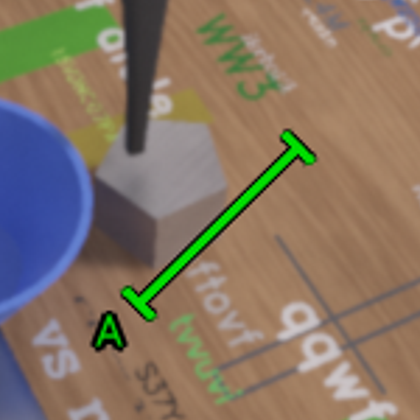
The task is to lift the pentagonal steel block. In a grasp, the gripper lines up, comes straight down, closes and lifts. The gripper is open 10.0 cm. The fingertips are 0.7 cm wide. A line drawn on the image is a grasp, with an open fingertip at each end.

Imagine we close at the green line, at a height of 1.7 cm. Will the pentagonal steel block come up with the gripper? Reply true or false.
false
